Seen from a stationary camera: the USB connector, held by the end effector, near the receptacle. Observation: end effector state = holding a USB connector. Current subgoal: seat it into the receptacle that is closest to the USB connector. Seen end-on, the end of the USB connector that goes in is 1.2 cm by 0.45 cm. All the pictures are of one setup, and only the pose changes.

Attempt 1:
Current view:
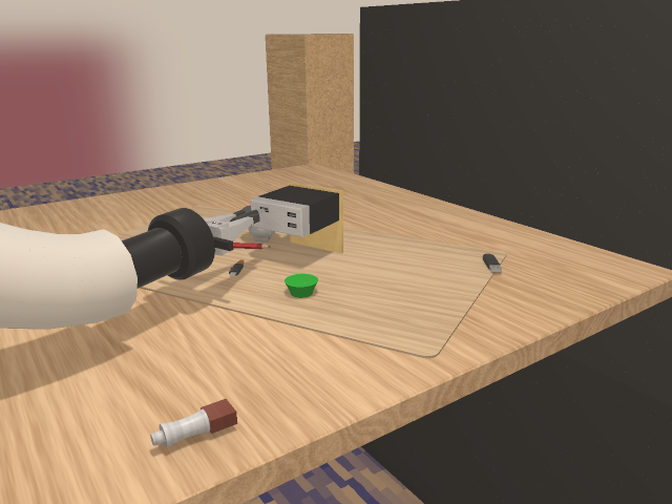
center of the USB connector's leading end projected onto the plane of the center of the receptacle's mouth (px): [264, 209]
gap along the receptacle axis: 5.8 mm

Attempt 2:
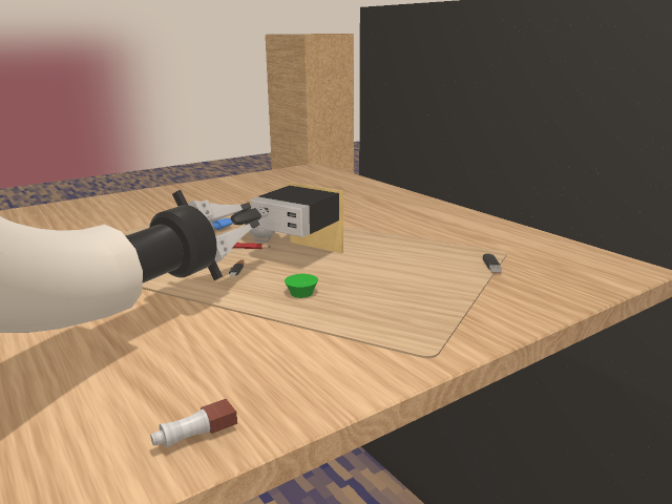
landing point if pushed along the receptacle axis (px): [269, 210]
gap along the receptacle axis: 7.1 mm

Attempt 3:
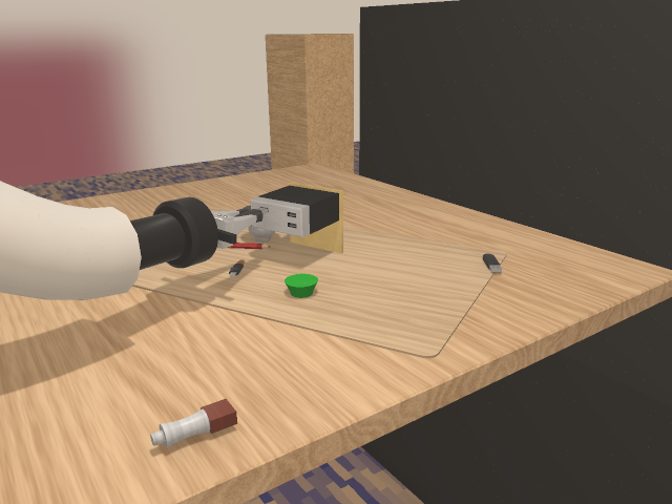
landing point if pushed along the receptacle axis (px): [264, 209]
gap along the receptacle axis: 0.7 mm

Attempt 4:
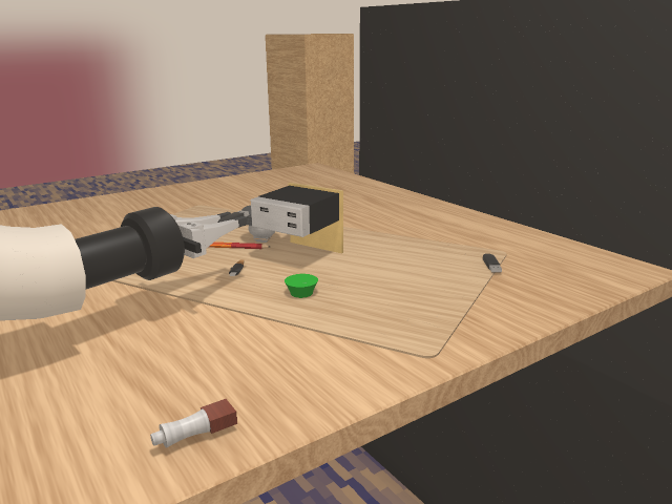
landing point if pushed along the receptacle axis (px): [261, 206]
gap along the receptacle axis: 30.6 mm

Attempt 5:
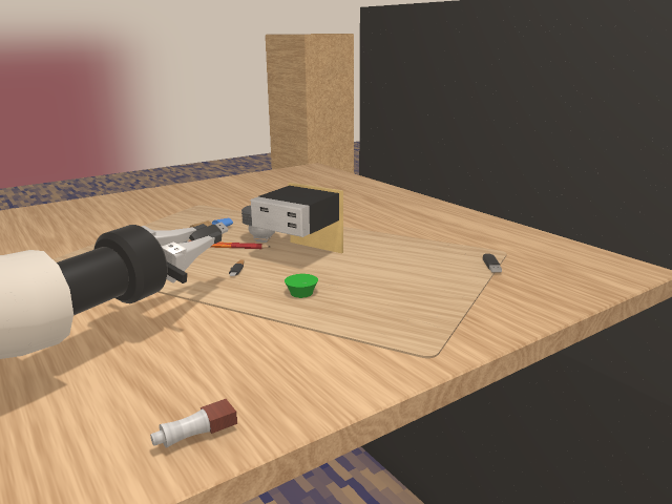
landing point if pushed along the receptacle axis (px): [264, 211]
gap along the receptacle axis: 69.5 mm

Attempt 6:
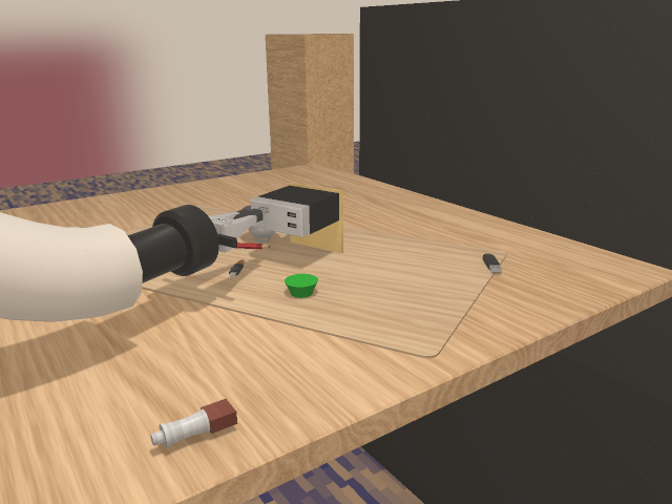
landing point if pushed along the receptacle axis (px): [264, 209]
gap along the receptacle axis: 0.1 mm

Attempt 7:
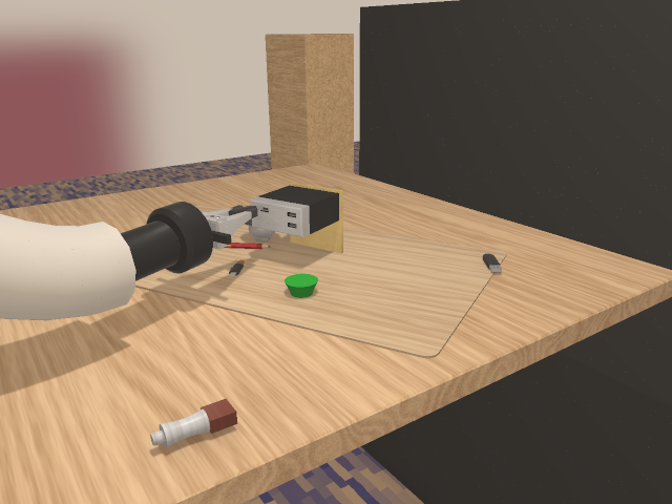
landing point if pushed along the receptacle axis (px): [260, 207]
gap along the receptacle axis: 2.9 mm

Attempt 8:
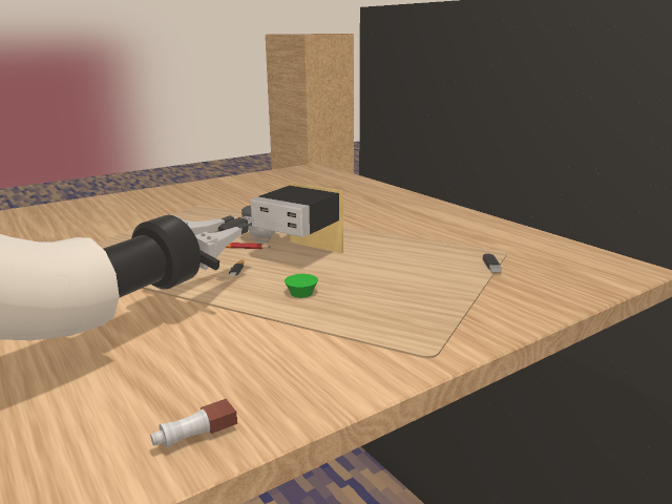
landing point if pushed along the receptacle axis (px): [265, 212]
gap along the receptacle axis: 28.0 mm
